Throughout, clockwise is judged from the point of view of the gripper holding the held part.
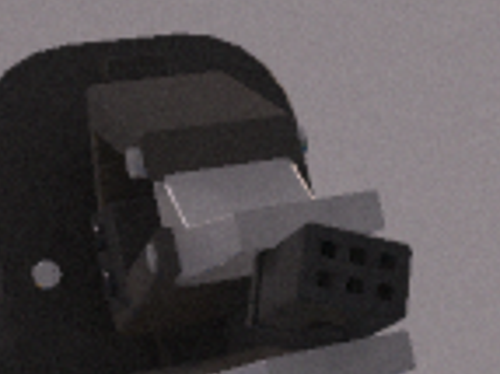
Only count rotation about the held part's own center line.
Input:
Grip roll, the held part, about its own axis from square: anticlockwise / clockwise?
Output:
Anticlockwise
